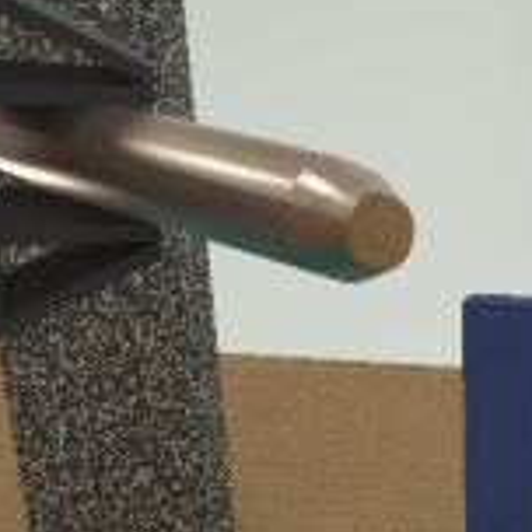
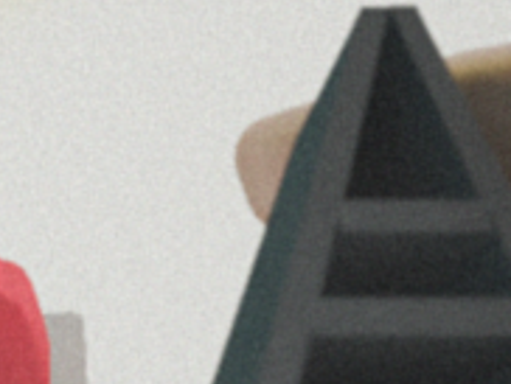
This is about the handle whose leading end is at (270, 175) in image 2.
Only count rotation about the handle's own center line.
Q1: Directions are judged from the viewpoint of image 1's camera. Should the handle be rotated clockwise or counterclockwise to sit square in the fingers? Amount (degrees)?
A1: counterclockwise, 20°

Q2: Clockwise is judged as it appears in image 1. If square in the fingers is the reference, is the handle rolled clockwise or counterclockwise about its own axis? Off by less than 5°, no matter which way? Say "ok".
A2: clockwise

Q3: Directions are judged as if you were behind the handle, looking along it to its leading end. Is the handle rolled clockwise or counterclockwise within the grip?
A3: counterclockwise
